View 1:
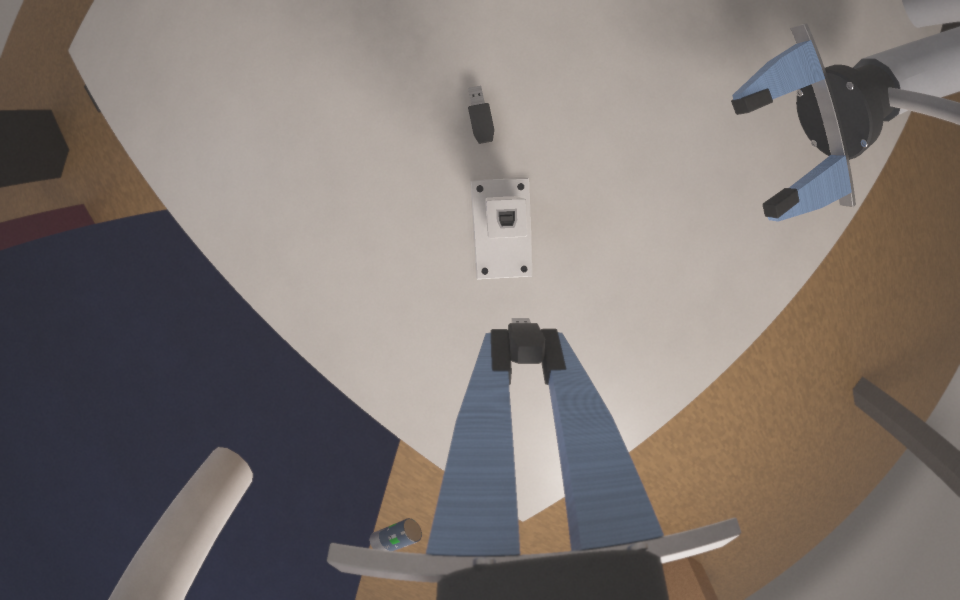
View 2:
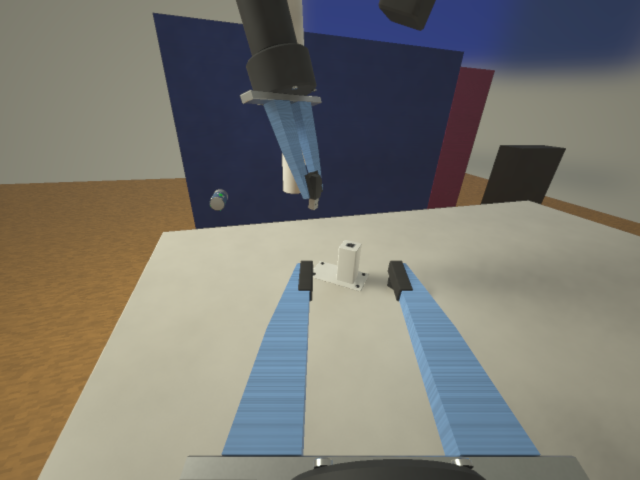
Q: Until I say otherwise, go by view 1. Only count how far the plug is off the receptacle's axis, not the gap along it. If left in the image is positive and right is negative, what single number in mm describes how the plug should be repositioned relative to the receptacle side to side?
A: +4.5 mm

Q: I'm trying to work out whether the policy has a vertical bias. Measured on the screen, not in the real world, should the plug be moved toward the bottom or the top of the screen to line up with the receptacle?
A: Top

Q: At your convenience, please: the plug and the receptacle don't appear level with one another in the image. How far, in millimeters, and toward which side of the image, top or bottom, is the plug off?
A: Toward the bottom, 44.8 mm

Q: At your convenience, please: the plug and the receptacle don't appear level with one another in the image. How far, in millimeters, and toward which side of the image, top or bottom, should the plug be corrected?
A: Toward the top, 44.8 mm

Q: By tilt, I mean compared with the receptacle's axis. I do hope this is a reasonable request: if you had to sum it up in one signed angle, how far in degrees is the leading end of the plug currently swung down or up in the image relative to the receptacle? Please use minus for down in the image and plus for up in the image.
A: -4°

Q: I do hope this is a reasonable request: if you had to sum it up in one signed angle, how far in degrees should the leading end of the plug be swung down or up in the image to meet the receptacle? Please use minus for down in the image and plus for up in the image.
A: +4°

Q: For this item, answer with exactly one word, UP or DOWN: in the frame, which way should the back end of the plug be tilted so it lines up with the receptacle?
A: DOWN
